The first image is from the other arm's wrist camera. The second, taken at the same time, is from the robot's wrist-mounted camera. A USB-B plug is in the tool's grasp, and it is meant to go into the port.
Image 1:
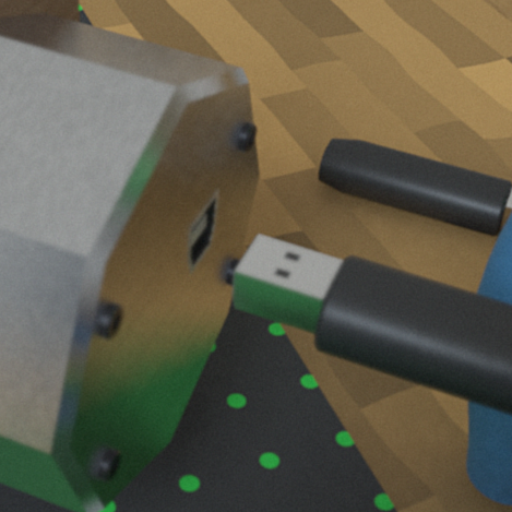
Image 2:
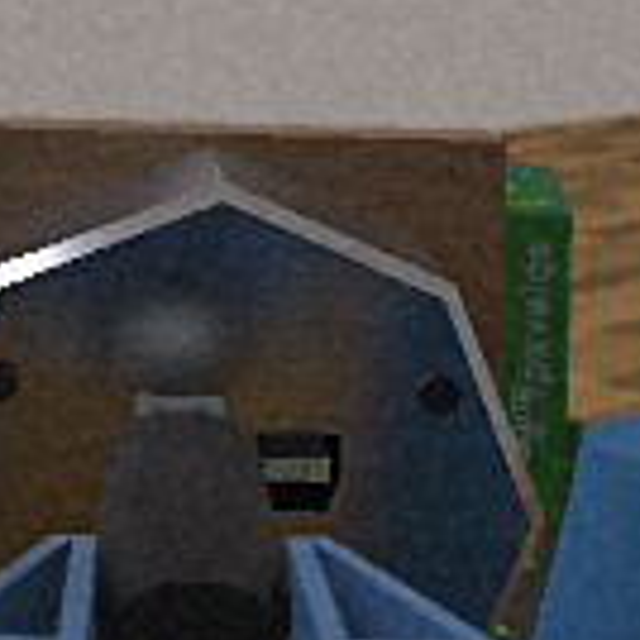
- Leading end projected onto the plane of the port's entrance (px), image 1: (168, 249)
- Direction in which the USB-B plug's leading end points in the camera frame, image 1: [-0.93, -0.29, 0.24]
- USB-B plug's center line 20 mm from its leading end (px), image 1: (392, 321)
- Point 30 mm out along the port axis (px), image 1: (406, 298)
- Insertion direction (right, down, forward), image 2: [0.02, -0.01, 1.00]
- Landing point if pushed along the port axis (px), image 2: (176, 405)
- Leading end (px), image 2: (178, 434)
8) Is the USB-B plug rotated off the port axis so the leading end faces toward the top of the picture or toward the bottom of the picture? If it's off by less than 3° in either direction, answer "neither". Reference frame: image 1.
neither
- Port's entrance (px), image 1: (202, 234)
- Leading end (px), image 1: (243, 273)
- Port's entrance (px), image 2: (296, 472)
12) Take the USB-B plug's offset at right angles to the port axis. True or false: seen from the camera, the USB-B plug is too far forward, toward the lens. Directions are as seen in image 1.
True
